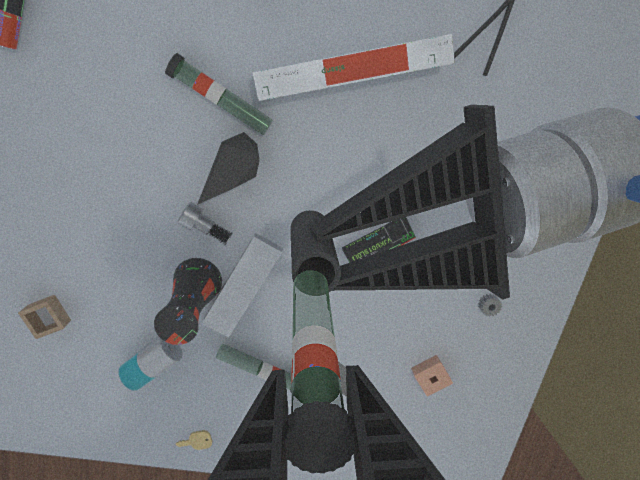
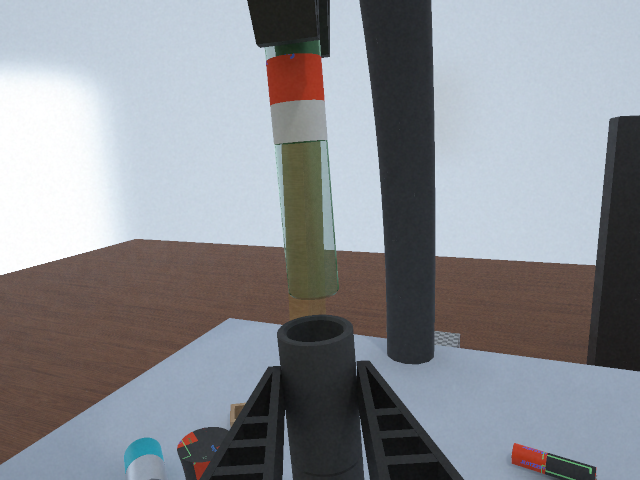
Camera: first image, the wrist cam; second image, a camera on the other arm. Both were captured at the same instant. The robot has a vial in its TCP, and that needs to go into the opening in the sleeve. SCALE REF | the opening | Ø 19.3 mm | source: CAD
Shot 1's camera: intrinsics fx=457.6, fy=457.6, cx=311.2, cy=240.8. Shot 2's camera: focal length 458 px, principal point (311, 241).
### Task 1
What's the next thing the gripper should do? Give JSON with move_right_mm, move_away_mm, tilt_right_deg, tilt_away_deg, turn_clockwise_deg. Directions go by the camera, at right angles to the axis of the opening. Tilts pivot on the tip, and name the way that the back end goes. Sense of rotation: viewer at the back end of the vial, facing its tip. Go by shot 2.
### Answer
{"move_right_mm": -0.8, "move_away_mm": -3.6, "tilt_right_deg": 0, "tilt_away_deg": -1, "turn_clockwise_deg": 0}
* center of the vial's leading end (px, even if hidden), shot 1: (310, 284)
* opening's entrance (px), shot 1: (316, 274)
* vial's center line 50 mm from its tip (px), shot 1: (313, 344)
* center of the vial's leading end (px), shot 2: (314, 292)
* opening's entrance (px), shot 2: (314, 328)
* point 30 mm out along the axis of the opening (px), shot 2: (306, 241)
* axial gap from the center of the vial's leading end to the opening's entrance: 11.2 mm
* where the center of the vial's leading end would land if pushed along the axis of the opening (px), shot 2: (316, 324)
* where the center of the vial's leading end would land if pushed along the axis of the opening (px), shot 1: (309, 274)
